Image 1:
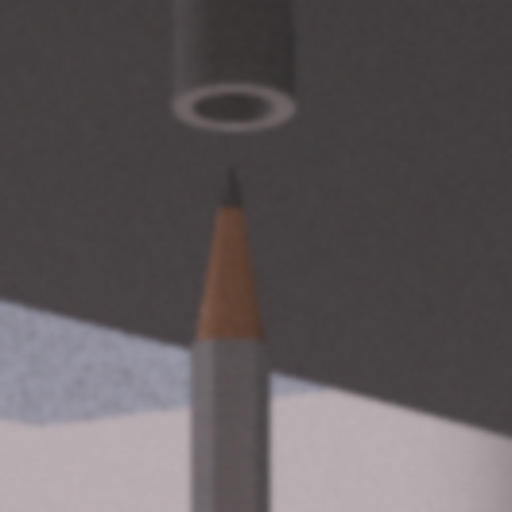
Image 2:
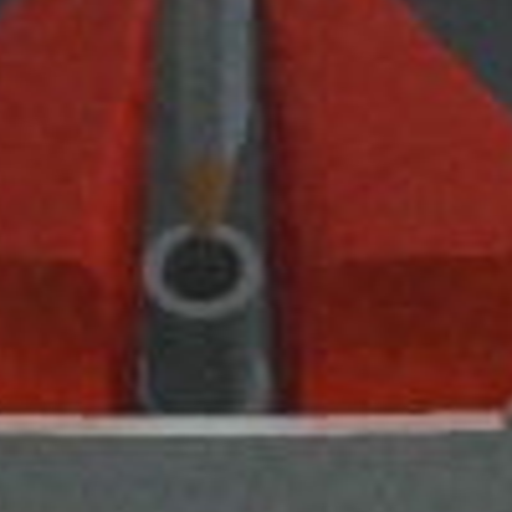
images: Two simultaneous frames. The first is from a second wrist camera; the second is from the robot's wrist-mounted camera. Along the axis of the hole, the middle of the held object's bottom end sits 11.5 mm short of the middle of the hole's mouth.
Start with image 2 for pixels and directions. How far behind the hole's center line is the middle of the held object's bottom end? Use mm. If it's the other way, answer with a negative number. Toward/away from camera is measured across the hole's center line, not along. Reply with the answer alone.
-6.7
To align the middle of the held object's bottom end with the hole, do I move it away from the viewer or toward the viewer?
away
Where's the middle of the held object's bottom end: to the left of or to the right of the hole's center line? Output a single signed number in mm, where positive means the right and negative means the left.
0.3
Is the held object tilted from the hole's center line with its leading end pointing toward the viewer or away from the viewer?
toward
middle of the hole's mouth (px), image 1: (234, 108)
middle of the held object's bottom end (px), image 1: (231, 168)
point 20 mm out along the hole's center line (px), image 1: (233, 243)
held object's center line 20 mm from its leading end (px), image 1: (231, 314)
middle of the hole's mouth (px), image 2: (201, 268)
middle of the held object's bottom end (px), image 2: (204, 258)
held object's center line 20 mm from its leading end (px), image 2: (204, 157)
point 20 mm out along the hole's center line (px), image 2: (201, 180)
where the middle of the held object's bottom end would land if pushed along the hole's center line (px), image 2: (204, 306)
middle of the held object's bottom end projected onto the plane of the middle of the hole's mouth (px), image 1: (231, 89)
